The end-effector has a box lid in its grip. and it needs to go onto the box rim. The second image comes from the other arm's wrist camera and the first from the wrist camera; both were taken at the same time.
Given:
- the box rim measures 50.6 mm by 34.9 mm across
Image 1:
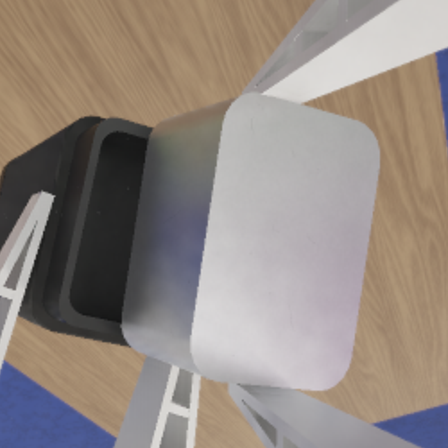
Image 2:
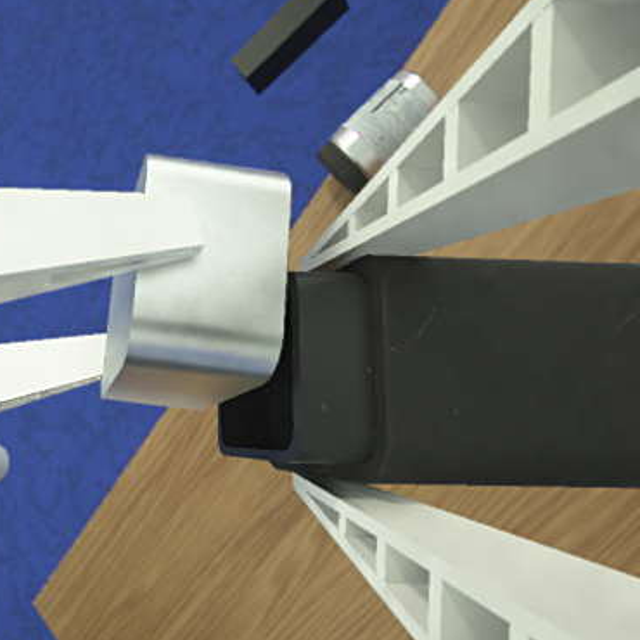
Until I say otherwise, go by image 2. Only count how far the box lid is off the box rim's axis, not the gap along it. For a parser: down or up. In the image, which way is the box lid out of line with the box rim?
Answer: up

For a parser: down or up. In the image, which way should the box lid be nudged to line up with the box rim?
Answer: down

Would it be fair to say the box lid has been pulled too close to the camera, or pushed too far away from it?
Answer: pushed

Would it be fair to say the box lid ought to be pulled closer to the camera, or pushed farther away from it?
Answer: pulled

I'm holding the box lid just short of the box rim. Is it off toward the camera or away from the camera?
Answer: It's off away from the camera.

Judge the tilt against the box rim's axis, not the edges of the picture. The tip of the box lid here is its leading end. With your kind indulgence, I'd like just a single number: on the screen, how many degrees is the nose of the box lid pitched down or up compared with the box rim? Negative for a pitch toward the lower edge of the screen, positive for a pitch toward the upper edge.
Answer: -6°

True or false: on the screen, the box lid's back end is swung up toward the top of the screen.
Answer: True

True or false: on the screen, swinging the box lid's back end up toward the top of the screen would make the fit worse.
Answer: True
